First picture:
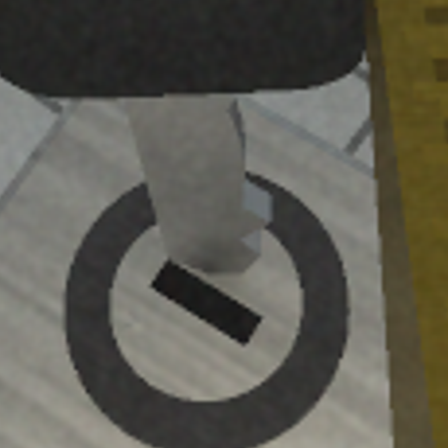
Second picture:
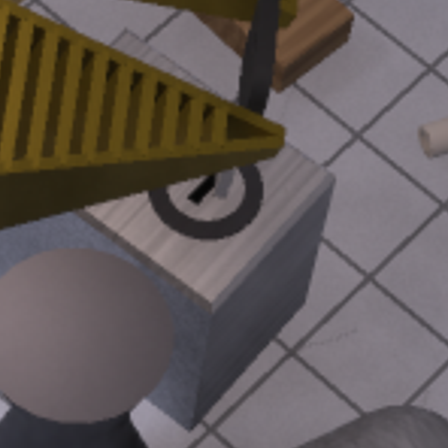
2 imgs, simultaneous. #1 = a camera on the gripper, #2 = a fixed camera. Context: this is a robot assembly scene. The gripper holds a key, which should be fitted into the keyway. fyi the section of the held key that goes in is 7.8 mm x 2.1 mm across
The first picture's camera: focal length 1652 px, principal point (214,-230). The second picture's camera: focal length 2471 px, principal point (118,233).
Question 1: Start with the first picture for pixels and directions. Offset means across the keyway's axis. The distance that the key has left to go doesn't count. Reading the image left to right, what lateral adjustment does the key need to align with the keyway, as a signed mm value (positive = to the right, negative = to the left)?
-2 mm
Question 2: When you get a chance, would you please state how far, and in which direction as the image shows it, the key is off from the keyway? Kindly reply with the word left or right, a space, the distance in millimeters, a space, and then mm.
right 2 mm
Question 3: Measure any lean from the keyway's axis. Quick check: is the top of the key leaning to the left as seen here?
Yes.
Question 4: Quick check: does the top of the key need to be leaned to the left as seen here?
No.
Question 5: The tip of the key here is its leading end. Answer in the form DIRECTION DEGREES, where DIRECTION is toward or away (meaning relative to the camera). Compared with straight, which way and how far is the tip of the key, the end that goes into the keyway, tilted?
toward 4
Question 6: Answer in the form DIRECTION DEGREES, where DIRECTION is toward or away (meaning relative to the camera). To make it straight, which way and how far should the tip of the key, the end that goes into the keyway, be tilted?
away 4
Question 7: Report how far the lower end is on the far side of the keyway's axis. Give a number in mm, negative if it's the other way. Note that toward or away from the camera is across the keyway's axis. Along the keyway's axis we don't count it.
2
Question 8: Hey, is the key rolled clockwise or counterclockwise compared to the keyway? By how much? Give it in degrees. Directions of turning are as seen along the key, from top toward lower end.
Counterclockwise, 32°
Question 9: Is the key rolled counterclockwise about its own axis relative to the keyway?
Yes
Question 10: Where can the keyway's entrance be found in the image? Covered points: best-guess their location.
(205,302)
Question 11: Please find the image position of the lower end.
(226,260)
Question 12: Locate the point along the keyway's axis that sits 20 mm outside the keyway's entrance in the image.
(191,196)
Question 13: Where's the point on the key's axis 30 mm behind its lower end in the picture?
(180,46)
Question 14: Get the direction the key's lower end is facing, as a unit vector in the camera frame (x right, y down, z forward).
[0.09, 0.64, 0.76]
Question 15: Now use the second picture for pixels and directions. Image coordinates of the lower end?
(220,192)
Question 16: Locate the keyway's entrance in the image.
(206,186)
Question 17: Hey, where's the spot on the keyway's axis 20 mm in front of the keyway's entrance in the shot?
(215,128)
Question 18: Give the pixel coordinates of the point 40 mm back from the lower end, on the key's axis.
(259,62)
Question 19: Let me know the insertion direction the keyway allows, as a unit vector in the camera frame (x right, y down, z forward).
[-0.05, 0.48, 0.88]
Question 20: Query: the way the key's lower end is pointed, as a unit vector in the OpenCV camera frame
[-0.12, 0.52, 0.85]
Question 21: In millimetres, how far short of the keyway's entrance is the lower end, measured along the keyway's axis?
1 mm
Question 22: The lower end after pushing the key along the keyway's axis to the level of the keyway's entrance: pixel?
(219,195)
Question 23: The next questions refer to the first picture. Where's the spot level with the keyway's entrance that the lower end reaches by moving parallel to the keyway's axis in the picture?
(227,266)
